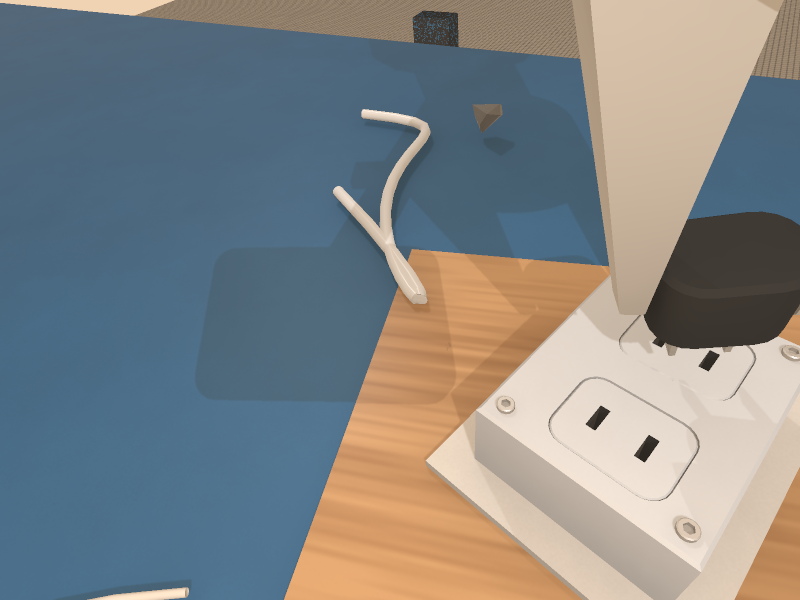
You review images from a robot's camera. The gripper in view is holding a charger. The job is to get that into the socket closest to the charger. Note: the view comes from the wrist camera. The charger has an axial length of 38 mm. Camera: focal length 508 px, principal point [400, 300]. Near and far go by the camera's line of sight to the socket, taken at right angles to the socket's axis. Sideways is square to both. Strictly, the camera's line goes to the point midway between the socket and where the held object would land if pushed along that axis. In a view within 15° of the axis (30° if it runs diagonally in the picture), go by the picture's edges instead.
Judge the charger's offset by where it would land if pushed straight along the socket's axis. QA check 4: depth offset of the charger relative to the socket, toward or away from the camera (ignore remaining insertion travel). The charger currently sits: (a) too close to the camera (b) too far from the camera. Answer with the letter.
a
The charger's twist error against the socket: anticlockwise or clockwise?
The twist error is anticlockwise.
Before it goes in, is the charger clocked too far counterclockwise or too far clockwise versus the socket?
counterclockwise
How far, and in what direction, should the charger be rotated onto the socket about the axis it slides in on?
40 degrees clockwise
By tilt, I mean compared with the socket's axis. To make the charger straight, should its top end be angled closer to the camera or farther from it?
It should be angled farther from the camera.
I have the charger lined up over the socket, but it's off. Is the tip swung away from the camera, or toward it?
Away from the camera.
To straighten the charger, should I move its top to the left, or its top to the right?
Top to the right
